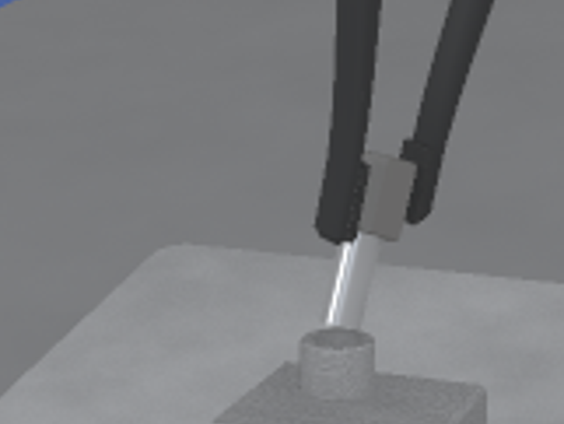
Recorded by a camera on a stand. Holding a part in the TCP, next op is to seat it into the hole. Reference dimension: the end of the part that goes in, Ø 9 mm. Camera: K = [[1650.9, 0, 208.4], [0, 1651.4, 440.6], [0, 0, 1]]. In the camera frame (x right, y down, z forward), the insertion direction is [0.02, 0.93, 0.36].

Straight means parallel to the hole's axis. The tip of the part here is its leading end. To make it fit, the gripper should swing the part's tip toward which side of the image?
Right

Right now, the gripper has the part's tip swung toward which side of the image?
Left

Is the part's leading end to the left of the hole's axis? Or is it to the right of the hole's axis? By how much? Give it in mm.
1 mm right

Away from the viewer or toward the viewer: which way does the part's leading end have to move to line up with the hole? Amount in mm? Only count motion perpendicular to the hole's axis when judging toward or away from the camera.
Hard to tell from this view: probably between 9 mm toward and 2 mm away. A closer look or another angle would help.

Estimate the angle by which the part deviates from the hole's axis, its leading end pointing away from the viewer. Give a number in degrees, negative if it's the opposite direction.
-16.7

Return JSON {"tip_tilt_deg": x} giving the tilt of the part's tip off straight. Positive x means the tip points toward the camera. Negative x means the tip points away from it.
{"tip_tilt_deg": 16.7}
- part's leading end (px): [340, 326]
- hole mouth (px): [337, 338]
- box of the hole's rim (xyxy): [312, 331, 362, 346]
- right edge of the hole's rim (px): [362, 338]
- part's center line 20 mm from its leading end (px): [361, 236]
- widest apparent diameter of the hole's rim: 50 px
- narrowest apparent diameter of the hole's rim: 15 px
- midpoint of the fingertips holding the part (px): [372, 228]
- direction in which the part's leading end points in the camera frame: [-0.22, 0.97, 0.09]
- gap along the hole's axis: 2 mm
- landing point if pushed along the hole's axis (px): [339, 333]
